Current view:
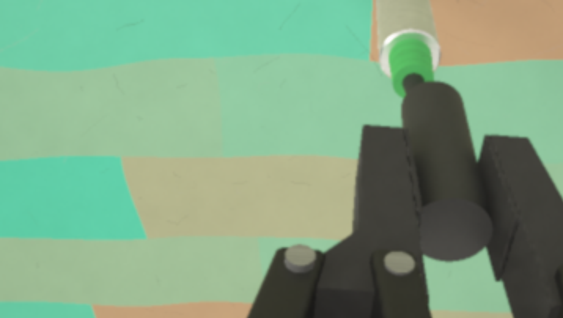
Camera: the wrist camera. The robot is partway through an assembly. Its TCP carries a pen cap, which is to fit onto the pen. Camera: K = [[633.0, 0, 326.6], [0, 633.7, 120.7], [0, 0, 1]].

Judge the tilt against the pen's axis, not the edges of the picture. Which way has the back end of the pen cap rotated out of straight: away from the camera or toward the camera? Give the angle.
Toward the camera, 4°
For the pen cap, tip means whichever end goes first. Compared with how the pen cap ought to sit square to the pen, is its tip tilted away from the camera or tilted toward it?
Away from the camera
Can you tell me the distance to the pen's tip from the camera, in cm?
17.2 cm
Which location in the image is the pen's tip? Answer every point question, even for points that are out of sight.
(415, 101)
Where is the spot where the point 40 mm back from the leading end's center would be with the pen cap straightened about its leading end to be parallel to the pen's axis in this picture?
(450, 216)
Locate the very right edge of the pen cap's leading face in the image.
(463, 103)
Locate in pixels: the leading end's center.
(432, 107)
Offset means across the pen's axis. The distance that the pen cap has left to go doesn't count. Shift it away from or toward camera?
Away
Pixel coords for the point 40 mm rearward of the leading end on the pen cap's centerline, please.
(446, 205)
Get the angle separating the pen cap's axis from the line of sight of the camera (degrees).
30°
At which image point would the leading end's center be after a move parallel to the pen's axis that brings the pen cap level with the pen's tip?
(429, 94)
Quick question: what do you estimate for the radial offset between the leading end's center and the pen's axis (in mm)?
4.1 mm
